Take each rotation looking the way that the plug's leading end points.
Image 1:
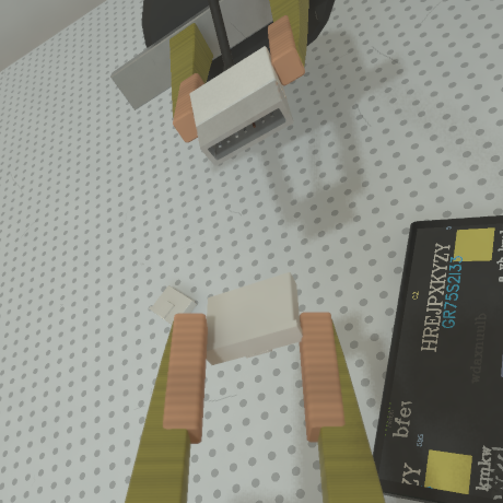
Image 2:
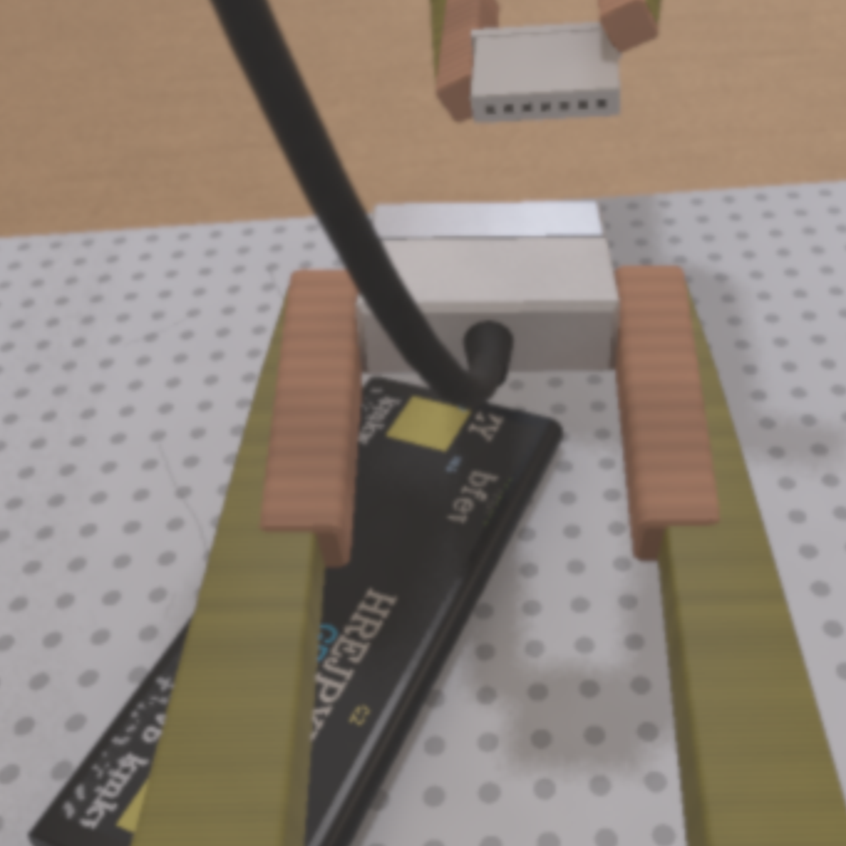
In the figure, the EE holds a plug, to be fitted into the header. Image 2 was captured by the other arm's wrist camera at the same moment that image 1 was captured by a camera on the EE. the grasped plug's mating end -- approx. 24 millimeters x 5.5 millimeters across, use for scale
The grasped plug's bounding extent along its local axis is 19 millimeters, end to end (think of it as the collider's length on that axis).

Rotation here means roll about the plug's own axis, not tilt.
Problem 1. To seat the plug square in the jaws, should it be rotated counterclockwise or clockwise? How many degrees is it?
Clockwise, 23.5°

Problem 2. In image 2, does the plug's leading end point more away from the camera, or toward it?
Toward
